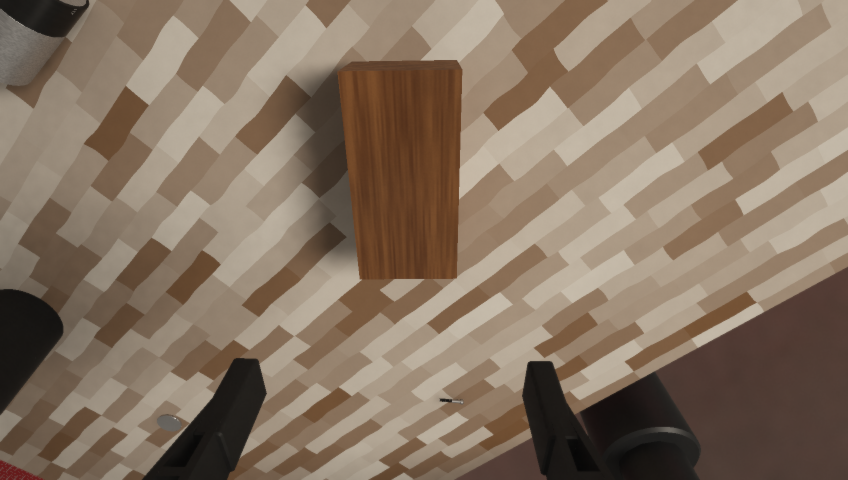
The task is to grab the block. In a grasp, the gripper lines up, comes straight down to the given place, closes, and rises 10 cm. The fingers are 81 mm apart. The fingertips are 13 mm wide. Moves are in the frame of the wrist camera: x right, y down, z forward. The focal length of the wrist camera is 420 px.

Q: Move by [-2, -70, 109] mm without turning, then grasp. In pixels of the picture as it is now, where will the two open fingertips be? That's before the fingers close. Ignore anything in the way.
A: [332, 191] and [474, 192]

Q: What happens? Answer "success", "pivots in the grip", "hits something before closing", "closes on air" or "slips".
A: success
